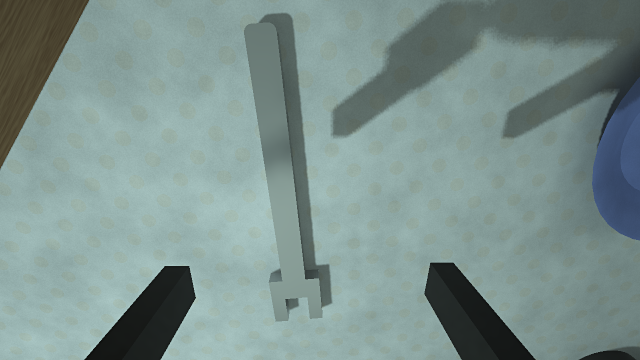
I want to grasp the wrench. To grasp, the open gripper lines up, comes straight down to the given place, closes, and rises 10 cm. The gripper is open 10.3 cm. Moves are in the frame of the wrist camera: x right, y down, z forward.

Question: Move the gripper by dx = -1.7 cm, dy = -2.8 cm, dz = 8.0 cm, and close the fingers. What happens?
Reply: It's held firmly, and lifts cleanly.
